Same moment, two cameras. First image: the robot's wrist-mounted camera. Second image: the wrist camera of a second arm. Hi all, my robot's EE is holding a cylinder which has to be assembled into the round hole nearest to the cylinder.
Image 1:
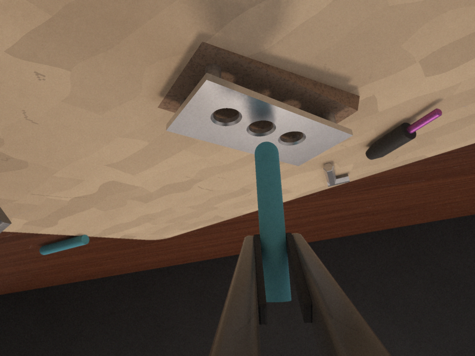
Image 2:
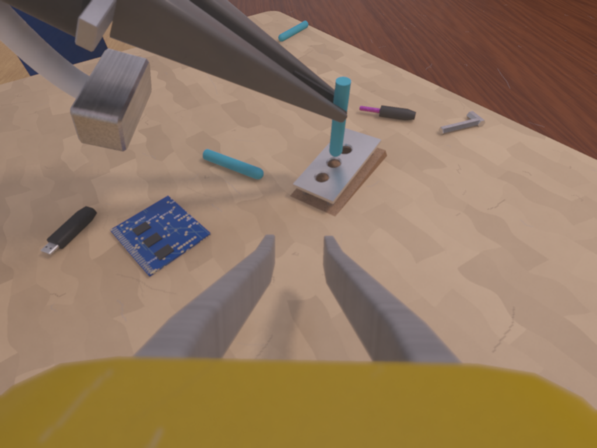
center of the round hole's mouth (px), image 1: (261, 128)
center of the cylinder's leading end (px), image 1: (265, 142)
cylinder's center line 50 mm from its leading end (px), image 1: (276, 288)
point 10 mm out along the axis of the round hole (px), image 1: (263, 152)
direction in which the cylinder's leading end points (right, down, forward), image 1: [-0.05, -0.96, 0.28]
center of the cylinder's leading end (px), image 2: (335, 155)
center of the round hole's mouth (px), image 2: (333, 162)
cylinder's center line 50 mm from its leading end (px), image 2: (342, 87)
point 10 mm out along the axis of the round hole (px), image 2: (333, 151)
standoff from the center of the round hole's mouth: 5.3 mm
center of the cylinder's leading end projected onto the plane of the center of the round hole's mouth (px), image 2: (335, 161)
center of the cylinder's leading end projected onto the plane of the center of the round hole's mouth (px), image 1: (264, 130)

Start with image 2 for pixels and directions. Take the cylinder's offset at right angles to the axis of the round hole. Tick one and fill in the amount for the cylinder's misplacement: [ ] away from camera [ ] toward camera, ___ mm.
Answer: Away from camera, 1.3 mm

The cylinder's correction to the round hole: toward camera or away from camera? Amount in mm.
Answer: Toward camera, 1.3 mm.

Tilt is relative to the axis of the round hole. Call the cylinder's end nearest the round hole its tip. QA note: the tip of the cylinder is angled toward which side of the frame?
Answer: Left

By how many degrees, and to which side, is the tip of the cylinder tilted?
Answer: 7° to the left

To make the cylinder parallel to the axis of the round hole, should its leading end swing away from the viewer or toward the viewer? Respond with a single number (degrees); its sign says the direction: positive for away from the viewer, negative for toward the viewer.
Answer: 0

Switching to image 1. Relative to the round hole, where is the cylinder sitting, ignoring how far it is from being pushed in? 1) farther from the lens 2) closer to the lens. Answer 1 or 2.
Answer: 1

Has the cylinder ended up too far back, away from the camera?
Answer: Yes
